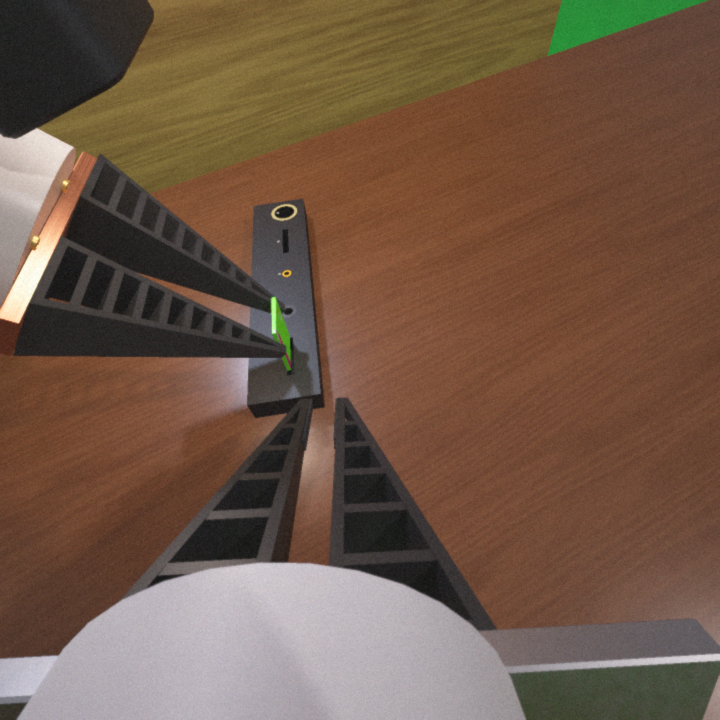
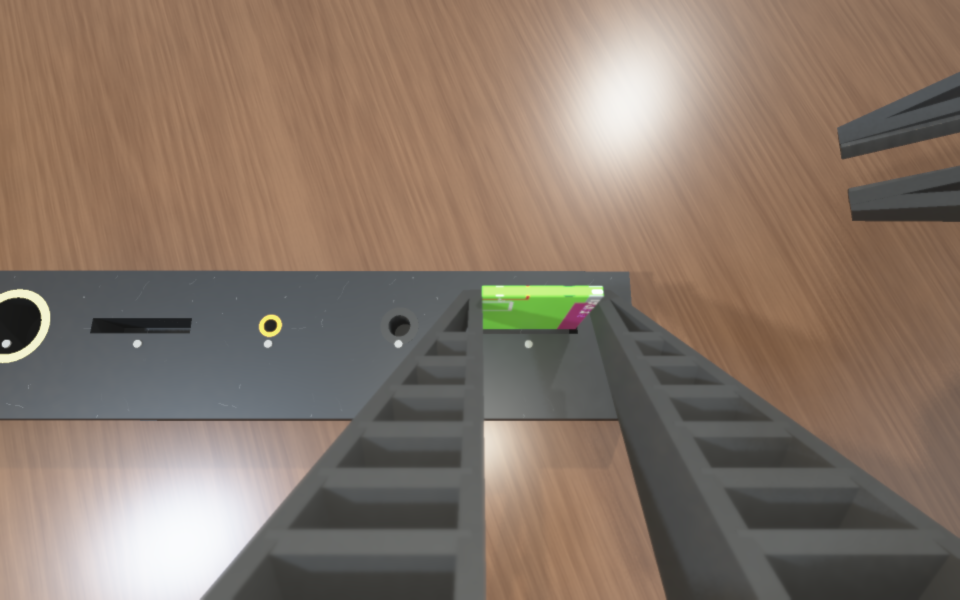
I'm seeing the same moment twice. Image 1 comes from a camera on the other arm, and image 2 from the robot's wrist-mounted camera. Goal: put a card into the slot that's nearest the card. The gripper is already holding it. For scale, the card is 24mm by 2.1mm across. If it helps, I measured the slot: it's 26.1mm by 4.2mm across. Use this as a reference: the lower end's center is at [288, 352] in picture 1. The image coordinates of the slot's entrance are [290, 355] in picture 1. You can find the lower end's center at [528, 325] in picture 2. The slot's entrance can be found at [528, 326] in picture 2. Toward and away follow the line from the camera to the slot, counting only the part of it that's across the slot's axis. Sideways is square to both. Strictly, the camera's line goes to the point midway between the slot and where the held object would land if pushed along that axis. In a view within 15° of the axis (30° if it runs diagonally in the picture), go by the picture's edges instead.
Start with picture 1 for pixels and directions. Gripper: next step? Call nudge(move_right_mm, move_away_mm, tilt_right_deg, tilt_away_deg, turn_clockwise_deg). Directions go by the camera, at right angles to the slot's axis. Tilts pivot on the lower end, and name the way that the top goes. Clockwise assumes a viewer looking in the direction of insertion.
nudge(0.3, -0.2, 0, 0, 0)
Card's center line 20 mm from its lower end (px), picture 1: [279, 330]
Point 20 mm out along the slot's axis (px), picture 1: [281, 333]
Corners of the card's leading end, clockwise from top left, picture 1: [286, 336], [289, 335], [291, 370], [287, 370]
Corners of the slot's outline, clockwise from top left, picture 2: [478, 318], [577, 318], [577, 333], [478, 333]
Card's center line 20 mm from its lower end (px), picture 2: [536, 305]
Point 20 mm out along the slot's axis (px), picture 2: [536, 306]
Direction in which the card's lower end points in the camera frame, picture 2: [0.00, 0.26, 0.97]
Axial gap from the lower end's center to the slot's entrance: 2.6 mm
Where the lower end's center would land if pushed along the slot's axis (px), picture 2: [527, 327]
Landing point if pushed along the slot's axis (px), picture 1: [289, 355]
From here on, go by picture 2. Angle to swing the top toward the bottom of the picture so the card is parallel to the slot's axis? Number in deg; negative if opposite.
0
